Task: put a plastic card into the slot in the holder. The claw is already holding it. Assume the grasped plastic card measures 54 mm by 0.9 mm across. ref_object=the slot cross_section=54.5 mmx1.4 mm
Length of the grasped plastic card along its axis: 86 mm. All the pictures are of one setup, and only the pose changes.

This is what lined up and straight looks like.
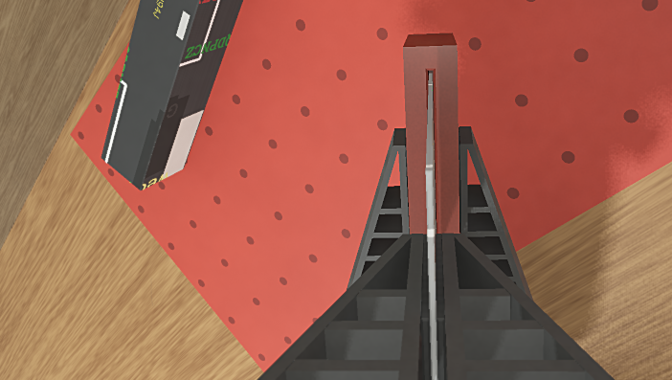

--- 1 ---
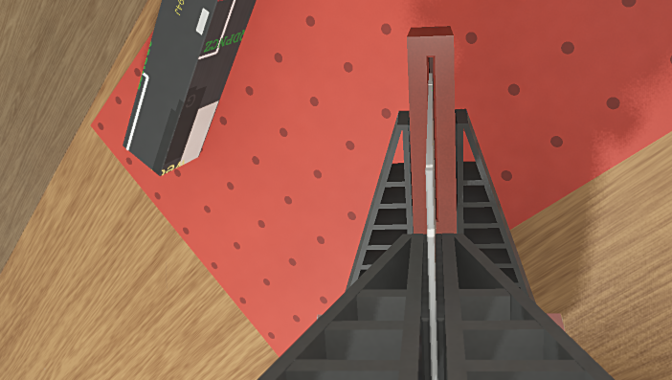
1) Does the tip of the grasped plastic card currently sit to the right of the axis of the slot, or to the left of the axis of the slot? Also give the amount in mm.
0.0 mm
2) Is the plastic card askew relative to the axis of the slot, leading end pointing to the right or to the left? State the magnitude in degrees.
0°
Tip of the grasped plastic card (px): (432, 169)
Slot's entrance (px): (432, 141)
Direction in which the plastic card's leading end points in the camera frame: [0.06, -0.27, 0.96]

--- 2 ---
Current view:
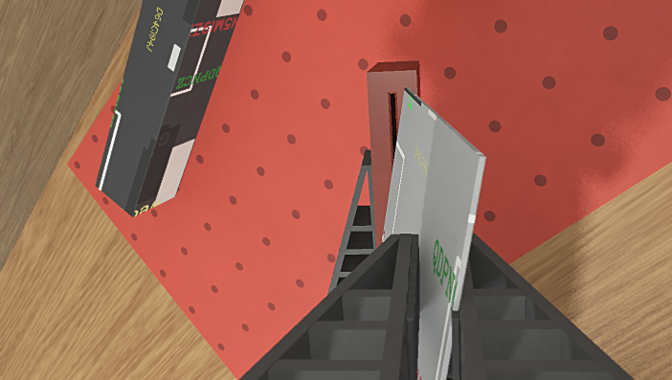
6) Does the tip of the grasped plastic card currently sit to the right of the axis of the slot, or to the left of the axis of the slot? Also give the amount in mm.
Left, 1.4 mm
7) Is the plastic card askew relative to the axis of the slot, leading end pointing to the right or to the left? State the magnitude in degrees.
Left, 9°
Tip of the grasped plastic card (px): (392, 182)
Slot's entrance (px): (396, 183)
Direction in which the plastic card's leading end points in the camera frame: [-0.10, -0.21, 0.97]

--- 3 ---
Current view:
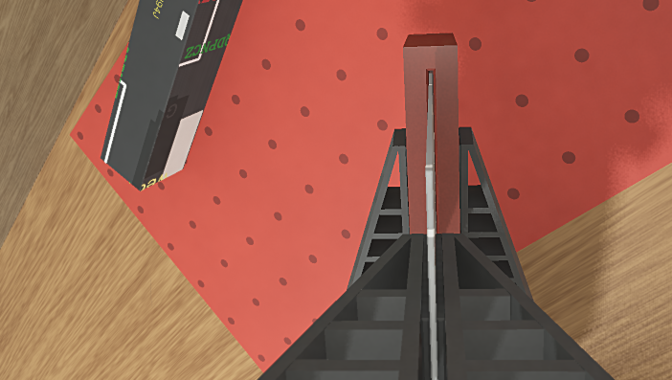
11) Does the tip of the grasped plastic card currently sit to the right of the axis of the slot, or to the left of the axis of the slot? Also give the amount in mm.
0.0 mm
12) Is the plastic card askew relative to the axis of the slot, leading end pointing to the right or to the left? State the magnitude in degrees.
0°
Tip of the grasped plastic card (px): (433, 169)
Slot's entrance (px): (433, 167)
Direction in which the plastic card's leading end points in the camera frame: [0.06, -0.27, 0.96]
